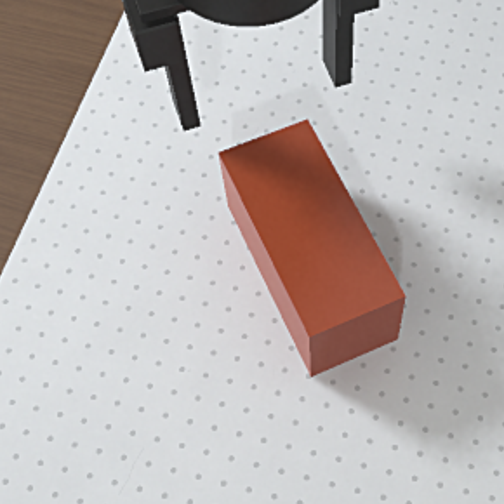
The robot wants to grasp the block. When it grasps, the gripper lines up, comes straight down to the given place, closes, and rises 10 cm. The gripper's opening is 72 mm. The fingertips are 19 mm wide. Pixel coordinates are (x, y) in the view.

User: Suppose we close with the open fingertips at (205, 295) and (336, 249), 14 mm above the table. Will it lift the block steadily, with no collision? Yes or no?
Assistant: No
